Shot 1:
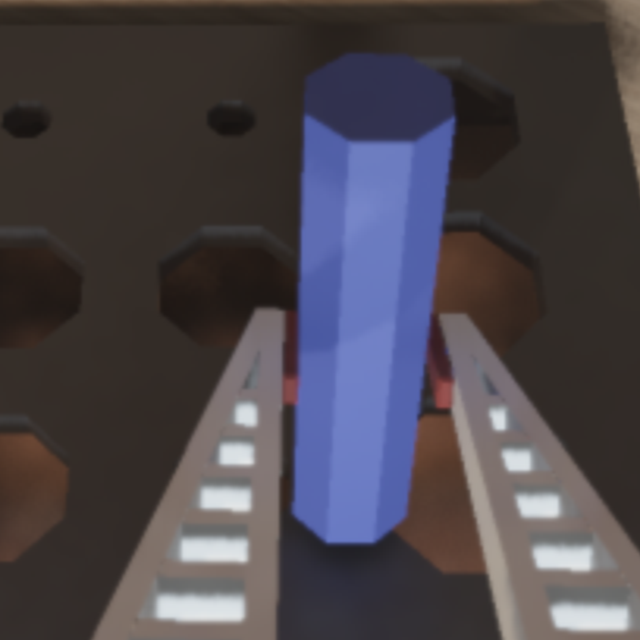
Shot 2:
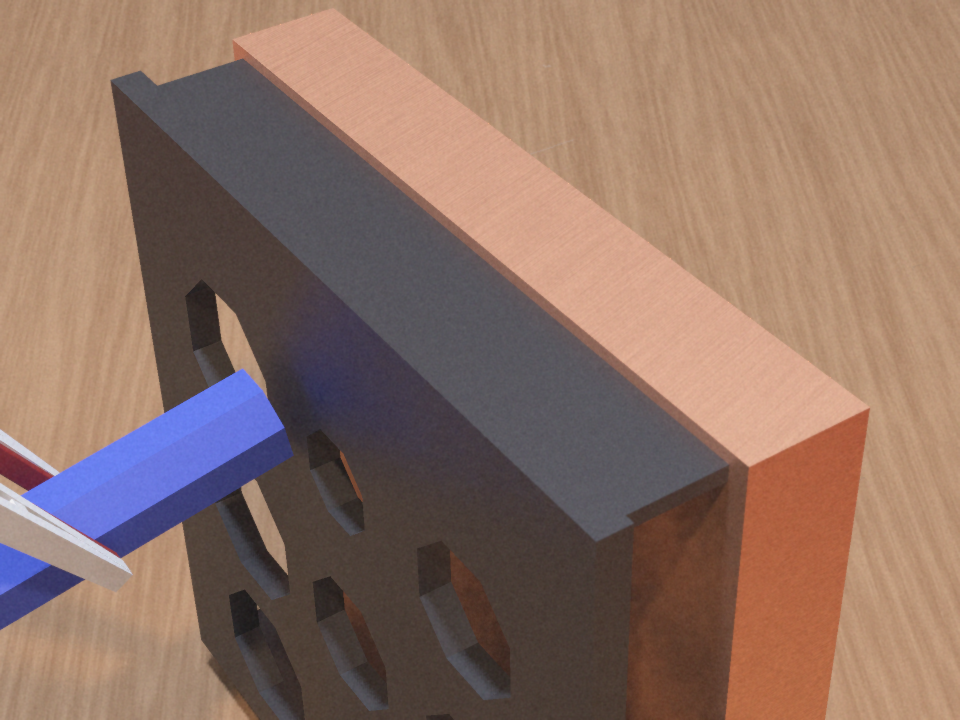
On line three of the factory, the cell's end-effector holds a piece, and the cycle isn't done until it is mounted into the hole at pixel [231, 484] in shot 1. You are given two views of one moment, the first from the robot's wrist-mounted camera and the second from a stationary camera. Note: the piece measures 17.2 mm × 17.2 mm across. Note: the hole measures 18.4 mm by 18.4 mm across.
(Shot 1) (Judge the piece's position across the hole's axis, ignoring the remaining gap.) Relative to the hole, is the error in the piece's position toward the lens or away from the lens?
Toward the lens

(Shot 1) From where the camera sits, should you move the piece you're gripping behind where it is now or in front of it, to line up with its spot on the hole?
Behind

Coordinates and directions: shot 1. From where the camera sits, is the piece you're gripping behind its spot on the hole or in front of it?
In front

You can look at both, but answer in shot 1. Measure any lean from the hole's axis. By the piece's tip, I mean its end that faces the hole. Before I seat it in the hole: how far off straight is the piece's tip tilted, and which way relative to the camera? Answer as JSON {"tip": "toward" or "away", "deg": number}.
{"tip": "toward", "deg": 10}

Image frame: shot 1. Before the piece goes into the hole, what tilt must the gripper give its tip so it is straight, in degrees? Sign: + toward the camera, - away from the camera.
-10°

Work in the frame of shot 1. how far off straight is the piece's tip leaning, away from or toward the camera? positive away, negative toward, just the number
-10°

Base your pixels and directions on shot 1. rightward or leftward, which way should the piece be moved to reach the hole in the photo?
leftward
